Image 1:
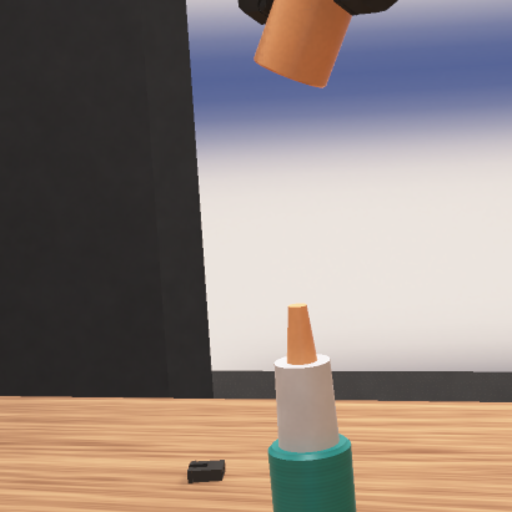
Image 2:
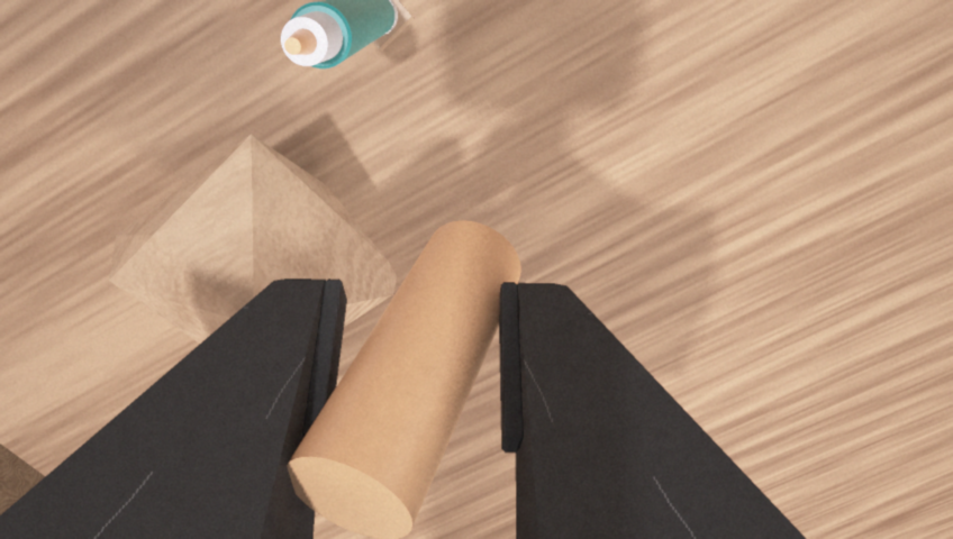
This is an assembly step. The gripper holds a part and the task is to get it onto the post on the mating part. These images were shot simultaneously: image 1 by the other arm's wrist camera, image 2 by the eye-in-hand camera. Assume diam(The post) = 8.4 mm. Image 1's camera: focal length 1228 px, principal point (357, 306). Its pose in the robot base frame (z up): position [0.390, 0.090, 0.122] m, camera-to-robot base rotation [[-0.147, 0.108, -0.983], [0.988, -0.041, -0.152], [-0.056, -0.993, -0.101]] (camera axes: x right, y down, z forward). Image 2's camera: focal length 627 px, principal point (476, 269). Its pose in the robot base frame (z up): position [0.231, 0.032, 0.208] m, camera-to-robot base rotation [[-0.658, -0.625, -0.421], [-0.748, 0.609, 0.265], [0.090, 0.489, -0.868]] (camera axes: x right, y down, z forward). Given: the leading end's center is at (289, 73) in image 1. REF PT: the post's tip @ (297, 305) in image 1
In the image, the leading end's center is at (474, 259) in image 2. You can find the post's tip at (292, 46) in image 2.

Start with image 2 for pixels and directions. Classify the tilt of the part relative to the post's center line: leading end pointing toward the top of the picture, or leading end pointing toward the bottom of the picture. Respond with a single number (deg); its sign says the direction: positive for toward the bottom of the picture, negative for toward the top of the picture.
-16

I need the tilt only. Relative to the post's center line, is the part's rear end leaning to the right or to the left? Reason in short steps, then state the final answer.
Leading end at (474, 259)
30 mm back along its center line: (368, 461)
If it were straight, that would be at (480, 407)
The difference has a component of 117.6 px to the left
At about 11.62 px/mm, that's 117.6 / 11.62 = 10.1 mm
Its rear end leans asin(10.1 / 30) = 20° that way, so its leading end points to the right
Answer: Left

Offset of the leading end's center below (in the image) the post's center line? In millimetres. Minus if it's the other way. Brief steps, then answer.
Leading end at (474, 259), post at (292, 46)
Gap along the axis ≈ 29.8 mm
Pushed straight on, it lands at (472, 187)
Its miss has a component of 142.1 px toward the bottom of the picture
Scale that way ≈ 6.3 px/mm
Offset = 142.1 / 6.3 = 22.6 mm
Answer: 22.6
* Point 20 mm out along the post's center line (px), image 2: (252, 61)
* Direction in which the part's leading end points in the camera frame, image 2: [0.32, -0.63, 0.71]
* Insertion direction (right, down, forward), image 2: [-0.02, -0.42, 0.91]
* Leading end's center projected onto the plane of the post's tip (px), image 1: (304, 260)

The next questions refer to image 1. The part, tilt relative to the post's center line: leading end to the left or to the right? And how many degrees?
Left, 25 degrees

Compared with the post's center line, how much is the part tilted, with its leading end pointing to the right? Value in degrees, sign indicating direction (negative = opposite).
-25
